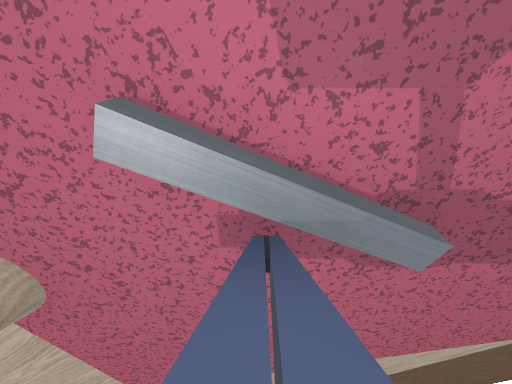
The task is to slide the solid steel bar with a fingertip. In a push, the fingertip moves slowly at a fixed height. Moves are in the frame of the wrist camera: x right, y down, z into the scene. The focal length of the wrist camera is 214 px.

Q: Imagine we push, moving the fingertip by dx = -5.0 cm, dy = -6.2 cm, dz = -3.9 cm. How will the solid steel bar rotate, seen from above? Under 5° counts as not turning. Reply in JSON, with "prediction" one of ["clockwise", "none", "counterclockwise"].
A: {"prediction": "clockwise"}

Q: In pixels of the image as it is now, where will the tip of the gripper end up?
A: [126, 88]
